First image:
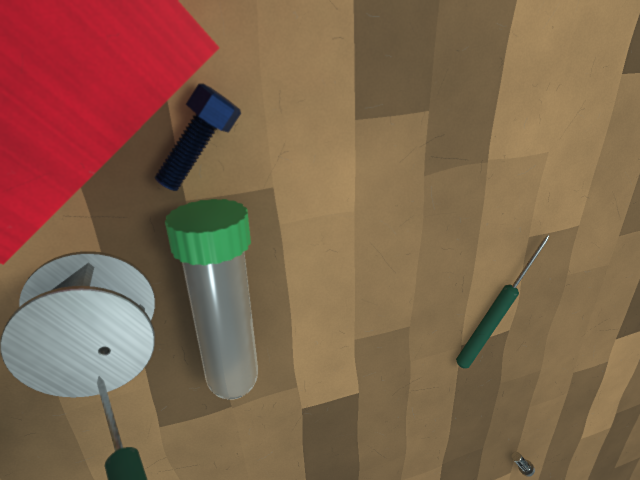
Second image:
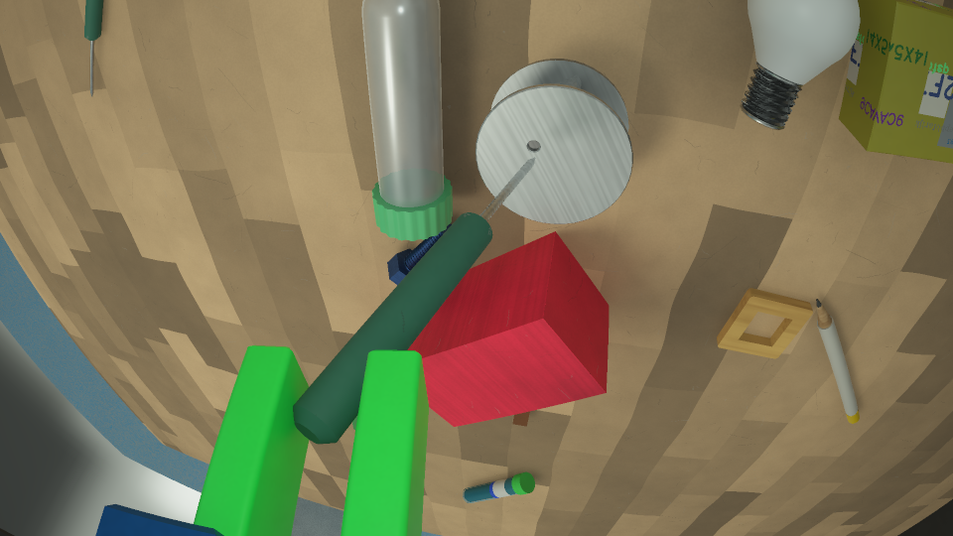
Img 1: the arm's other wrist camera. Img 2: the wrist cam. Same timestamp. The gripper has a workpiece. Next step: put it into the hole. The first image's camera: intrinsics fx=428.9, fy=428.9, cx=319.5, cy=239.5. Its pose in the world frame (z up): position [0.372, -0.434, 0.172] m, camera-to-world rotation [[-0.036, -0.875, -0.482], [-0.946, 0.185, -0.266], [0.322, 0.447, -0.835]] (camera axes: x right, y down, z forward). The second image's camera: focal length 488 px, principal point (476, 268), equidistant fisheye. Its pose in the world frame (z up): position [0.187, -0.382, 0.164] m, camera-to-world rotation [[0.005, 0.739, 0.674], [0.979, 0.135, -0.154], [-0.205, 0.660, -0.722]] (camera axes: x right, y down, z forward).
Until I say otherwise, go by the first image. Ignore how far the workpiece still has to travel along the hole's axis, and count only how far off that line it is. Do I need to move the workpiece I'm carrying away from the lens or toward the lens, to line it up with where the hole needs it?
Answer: I need to move it toward the lens.
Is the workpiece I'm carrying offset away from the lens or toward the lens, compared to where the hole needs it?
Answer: It's offset away from the lens.
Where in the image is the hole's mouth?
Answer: (104, 351)
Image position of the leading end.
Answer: (98, 376)
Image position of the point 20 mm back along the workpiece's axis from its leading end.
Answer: (109, 415)
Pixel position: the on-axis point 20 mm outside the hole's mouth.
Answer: (98, 390)
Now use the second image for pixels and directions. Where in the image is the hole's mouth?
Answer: (533, 146)
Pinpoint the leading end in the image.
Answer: (534, 157)
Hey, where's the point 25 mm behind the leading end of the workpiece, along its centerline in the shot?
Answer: (499, 199)
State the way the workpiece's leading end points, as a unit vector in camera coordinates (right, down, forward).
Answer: [0.45, -0.59, 0.67]
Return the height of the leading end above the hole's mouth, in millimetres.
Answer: 10.9
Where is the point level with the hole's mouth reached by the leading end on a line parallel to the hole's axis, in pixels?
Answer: (538, 141)
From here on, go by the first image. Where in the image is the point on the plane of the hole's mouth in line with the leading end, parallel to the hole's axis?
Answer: (101, 356)
